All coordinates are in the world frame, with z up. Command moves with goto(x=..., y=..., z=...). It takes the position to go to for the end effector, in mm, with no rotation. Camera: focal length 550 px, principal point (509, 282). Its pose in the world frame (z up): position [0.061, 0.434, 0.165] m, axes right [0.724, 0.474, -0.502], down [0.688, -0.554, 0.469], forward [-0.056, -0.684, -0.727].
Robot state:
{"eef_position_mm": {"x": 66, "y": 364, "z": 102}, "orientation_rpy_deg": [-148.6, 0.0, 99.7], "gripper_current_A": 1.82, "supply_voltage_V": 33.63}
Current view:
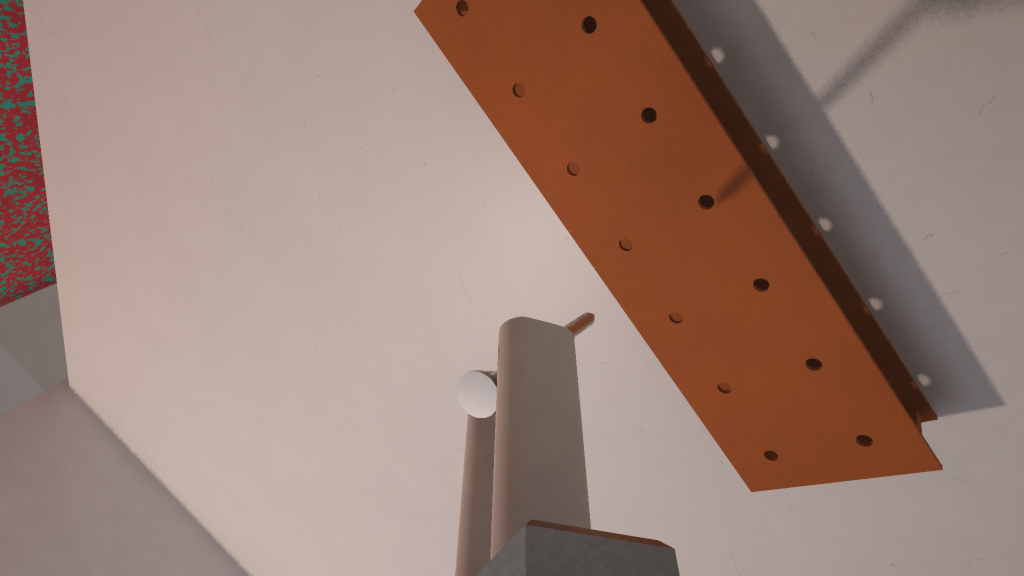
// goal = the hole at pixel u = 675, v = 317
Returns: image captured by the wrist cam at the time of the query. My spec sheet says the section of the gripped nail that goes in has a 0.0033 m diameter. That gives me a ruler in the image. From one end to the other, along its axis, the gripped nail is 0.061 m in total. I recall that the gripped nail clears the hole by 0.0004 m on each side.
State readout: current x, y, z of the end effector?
{"x": 66, "y": 364, "z": 102}
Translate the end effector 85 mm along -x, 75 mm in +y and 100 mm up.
goto(x=-19, y=439, z=202)
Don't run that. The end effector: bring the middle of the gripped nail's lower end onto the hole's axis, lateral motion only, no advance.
goto(x=88, y=355, z=102)
